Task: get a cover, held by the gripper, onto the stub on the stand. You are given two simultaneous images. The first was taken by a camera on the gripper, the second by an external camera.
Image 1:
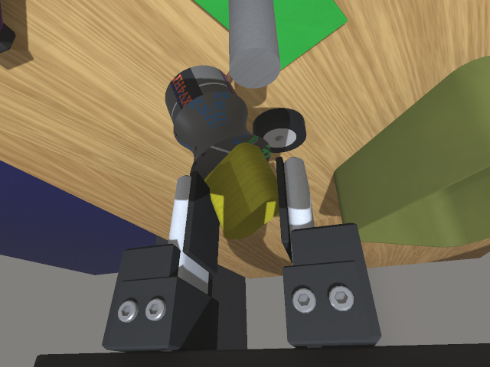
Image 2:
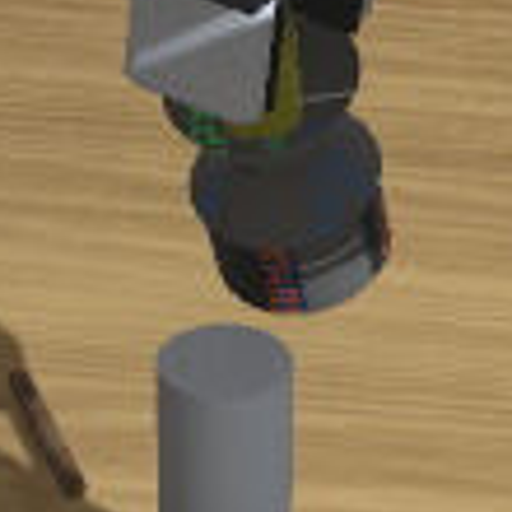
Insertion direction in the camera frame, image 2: [-0.03, 0.80, 0.60]
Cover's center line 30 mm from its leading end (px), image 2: (274, 131)
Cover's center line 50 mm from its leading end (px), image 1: (238, 180)
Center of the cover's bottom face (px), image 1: (198, 94)
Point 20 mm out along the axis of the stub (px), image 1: (257, 103)
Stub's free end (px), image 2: (224, 361)
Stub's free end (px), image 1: (254, 69)
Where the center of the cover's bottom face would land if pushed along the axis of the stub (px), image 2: (303, 288)

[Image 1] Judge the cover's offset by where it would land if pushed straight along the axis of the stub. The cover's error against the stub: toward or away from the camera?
Away

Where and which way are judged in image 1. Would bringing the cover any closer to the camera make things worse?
No

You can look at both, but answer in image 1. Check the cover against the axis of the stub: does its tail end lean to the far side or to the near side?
Near side
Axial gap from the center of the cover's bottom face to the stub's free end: 8 mm
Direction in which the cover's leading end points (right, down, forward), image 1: [-0.37, -0.78, 0.50]

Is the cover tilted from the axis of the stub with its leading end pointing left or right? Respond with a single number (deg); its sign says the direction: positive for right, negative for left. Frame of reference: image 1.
-19.9

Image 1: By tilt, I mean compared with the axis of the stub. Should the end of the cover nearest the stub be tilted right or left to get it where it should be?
right
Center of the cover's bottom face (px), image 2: (303, 246)
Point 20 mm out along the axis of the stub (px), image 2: (224, 259)
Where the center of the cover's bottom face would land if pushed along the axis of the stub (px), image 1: (199, 81)

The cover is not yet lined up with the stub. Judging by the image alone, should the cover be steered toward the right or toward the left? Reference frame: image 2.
Toward the left

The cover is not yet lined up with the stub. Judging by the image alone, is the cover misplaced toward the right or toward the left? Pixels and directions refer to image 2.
Toward the right

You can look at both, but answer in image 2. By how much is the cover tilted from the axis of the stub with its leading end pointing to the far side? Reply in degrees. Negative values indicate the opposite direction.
18.5
